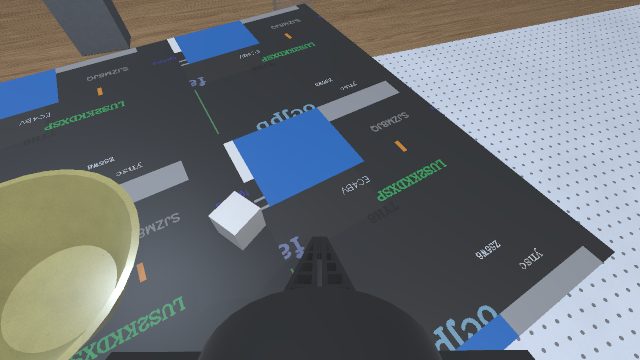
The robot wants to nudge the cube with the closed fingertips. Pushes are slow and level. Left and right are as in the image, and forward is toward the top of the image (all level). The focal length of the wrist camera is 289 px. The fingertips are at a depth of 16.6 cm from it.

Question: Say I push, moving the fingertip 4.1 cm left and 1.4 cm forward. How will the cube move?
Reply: It slides, and turns counterclockwise by about 20° (seen from above).

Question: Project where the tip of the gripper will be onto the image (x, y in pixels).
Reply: [251, 218]

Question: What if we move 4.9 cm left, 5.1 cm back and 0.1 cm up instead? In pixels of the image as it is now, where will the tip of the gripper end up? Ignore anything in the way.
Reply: [214, 340]

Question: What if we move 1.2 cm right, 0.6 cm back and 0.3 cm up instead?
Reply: [341, 247]

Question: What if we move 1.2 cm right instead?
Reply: [340, 239]
